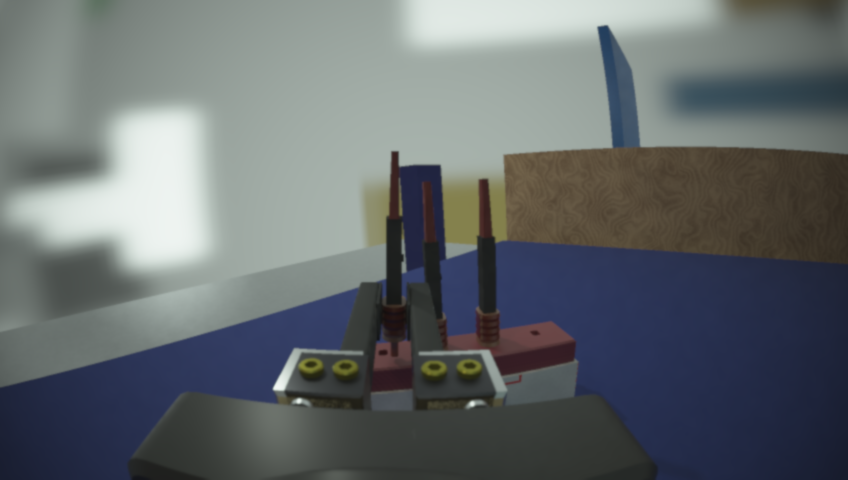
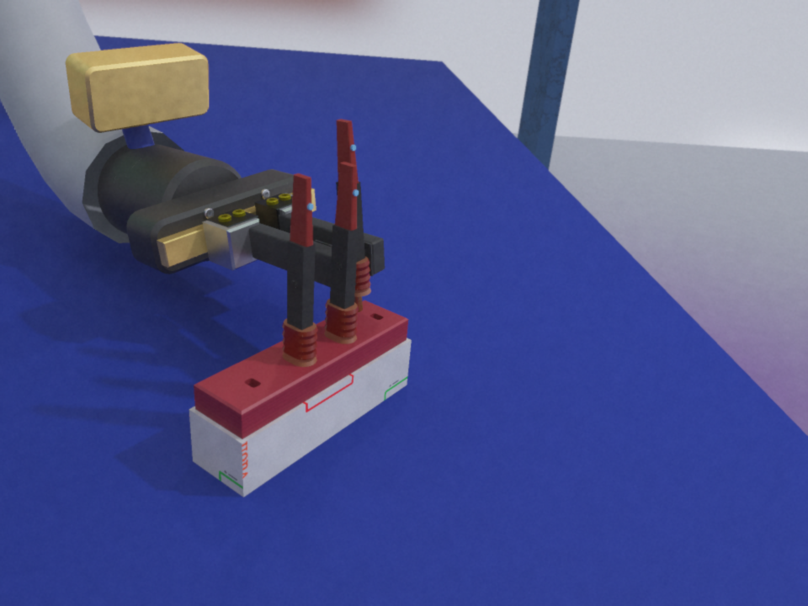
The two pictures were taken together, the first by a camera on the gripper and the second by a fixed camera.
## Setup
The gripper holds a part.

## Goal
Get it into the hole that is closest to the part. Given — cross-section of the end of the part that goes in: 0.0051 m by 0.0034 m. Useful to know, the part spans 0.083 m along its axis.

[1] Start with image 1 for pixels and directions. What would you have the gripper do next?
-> Tilt the part's tail end 4.3° left and 4.7° away from the camera, pivoting on its tip. Turn it 3.3° counterclockwise, as seen from its tail end. Shift the part 5 mm left and 7 mm away from the camera. Then guide it straight in.

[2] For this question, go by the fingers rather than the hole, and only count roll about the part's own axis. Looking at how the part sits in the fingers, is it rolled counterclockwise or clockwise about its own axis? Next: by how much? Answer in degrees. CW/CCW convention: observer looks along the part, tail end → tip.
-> 0.0°
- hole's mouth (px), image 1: (383, 352)
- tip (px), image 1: (394, 353)
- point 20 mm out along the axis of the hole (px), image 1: (378, 311)
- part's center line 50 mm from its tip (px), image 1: (394, 239)
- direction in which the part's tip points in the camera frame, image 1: [-0.02, 0.97, 0.22]
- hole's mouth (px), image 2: (376, 316)
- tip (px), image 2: (356, 309)
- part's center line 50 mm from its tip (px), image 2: (349, 202)
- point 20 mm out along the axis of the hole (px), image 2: (379, 275)
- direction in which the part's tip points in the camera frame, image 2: [0.03, 0.89, 0.46]
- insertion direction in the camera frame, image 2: [-0.08, 0.89, 0.45]
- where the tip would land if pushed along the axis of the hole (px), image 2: (356, 314)
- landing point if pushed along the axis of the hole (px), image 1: (395, 359)
